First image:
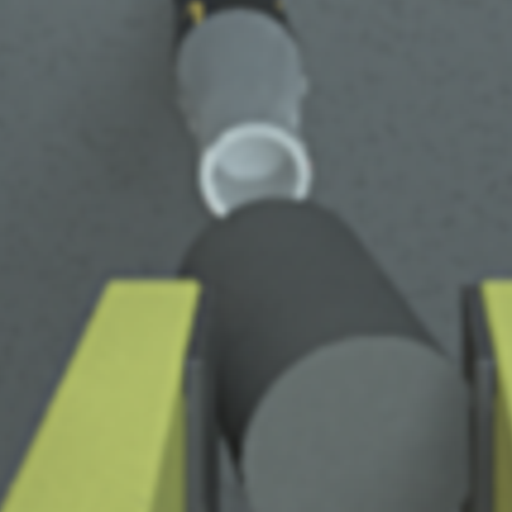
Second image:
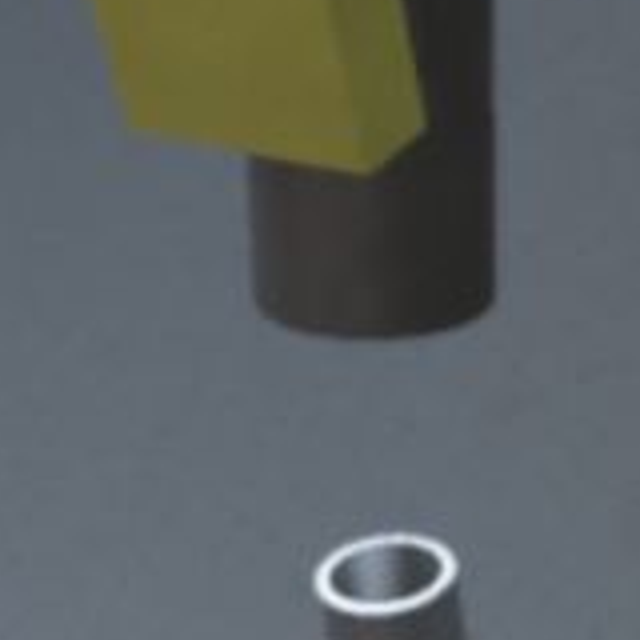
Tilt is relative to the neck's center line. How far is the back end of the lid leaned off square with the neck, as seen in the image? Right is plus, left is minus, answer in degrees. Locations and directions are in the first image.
8°
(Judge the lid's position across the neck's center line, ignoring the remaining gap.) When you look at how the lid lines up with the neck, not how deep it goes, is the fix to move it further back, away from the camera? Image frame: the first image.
No
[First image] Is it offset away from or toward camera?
Away
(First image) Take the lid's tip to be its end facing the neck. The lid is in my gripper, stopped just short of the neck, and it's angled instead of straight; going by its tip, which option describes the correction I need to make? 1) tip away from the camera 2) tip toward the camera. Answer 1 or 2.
1
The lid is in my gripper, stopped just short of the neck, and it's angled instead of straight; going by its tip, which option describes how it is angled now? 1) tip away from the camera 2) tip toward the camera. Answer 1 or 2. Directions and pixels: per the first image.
2
